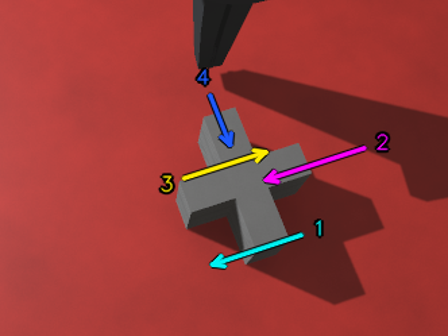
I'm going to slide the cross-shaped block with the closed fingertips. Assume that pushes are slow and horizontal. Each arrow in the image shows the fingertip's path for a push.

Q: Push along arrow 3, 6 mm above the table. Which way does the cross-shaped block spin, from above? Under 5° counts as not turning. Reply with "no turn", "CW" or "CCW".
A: CW
